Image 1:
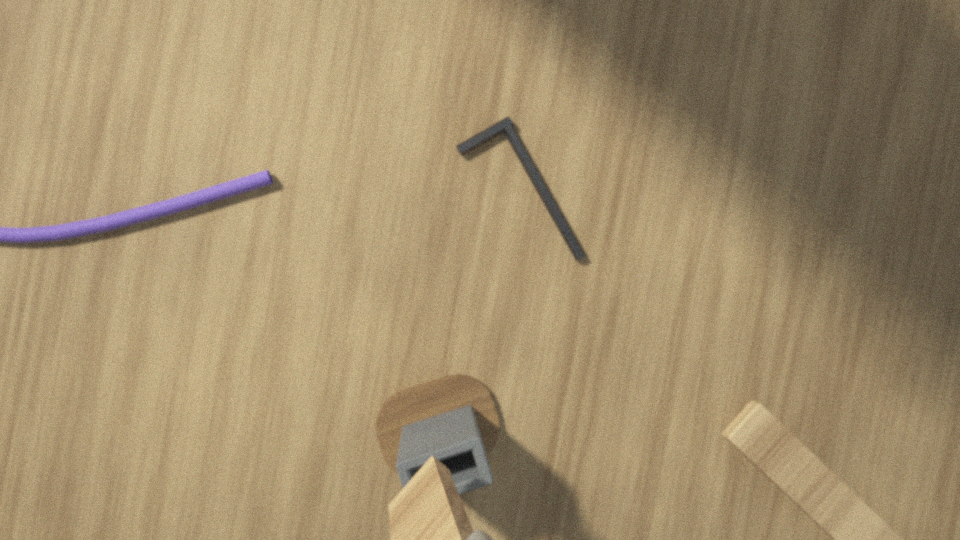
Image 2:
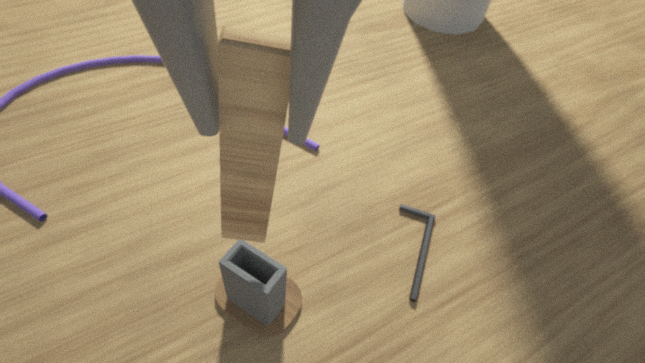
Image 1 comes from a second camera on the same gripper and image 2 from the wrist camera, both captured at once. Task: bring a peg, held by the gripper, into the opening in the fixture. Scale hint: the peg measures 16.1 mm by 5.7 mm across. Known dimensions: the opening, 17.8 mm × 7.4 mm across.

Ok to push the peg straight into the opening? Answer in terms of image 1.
No. Swing the peg's rear end 5 degrees left and 3 degrees to the far side, pivoting on its tip. Turn it 30 degrees clockwise, as seen from its rear end. Move the peg 6.9 mm right and 1.6 mm to the far side. Then slide it straight in.
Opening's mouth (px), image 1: (445, 474)
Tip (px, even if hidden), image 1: (418, 486)
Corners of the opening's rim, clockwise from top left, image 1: (409, 471), (472, 451), (480, 476), (417, 497)
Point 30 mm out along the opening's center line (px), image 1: (447, 521)
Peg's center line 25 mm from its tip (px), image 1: (427, 524)
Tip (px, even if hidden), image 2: (244, 234)
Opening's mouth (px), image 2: (252, 265)
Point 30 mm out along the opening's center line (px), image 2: (249, 225)
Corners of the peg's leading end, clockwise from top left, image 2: (226, 227), (264, 232), (262, 241), (224, 236)
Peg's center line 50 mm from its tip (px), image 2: (250, 152)
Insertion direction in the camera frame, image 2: [-0.09, 0.60, 0.79]
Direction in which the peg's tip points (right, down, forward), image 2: [-0.19, 0.56, 0.81]
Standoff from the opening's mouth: 12.6 mm
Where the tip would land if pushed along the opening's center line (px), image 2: (246, 250)
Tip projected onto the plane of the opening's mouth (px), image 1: (419, 468)
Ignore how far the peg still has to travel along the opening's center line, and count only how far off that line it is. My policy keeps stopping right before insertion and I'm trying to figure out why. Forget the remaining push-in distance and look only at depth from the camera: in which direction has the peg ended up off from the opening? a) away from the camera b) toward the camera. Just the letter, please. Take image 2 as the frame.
a
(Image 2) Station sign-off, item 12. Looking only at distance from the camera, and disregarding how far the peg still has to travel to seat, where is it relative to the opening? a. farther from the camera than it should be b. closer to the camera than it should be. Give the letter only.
a
